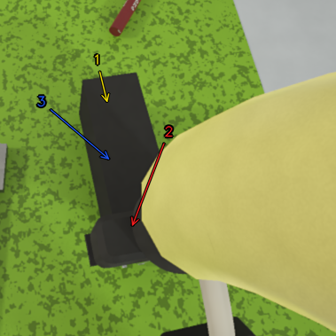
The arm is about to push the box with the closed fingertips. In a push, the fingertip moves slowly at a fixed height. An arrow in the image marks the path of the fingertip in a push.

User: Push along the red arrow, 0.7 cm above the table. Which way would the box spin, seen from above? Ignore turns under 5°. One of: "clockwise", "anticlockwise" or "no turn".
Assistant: clockwise
